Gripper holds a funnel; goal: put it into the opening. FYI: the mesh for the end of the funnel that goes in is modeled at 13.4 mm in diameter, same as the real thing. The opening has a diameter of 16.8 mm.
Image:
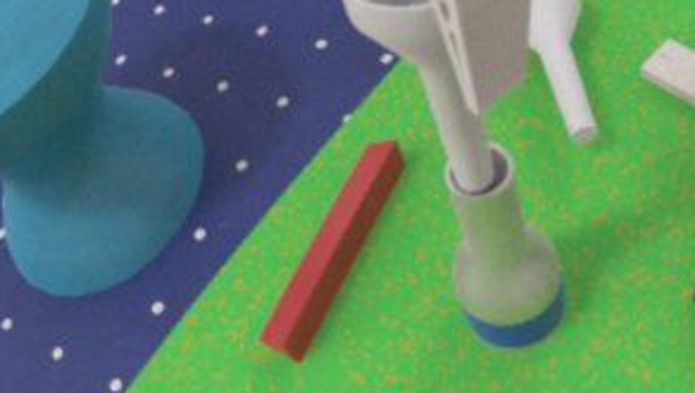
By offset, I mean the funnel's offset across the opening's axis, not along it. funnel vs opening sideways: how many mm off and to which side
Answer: 1.6 mm, left
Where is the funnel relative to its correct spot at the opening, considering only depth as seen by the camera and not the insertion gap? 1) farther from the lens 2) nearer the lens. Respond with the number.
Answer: 2
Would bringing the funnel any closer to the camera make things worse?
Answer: Yes
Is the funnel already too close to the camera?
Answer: Yes
